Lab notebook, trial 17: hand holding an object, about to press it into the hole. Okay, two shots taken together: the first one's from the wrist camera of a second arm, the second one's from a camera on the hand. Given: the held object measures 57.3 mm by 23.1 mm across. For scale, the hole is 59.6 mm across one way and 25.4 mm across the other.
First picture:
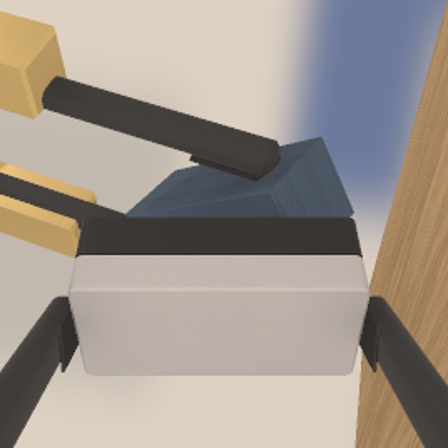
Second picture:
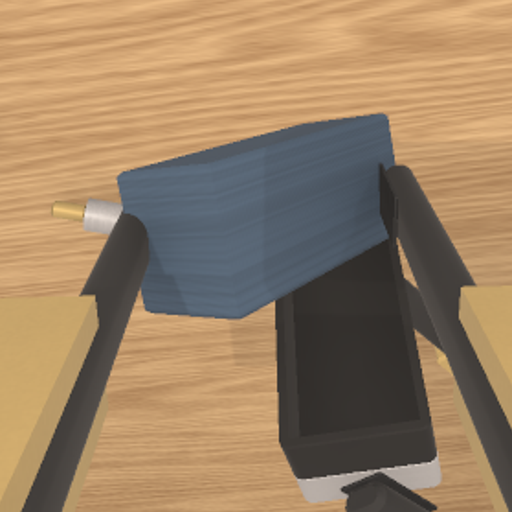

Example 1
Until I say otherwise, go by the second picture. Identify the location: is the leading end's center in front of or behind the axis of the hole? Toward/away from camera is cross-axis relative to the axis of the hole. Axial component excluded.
In front

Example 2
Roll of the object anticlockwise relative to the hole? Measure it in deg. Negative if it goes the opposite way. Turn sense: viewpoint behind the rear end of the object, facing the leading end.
-32

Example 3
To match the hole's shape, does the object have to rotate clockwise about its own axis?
No

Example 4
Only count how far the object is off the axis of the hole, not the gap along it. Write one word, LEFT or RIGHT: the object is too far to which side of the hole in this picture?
LEFT

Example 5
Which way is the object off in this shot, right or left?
It's off to the left.

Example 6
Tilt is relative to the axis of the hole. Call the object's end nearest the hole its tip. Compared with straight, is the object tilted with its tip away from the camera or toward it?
It's tilted with its tip toward the camera.

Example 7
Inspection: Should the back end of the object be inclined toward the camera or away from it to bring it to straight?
The back end should be inclined 33° toward the camera.
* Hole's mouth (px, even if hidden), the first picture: (218, 263)
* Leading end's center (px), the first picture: (209, 239)
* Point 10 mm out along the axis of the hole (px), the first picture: (218, 236)
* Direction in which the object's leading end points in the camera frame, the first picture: [-0.55, 0.63, -0.55]
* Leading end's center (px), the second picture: (288, 268)
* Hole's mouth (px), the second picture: (340, 306)
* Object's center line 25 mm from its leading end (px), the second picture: (265, 146)
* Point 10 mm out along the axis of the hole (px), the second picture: (332, 277)
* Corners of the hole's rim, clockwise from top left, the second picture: (280, 221), (381, 202), (420, 419), (288, 438)
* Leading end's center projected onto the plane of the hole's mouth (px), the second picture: (306, 322)
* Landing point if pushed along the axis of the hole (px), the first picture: (208, 285)
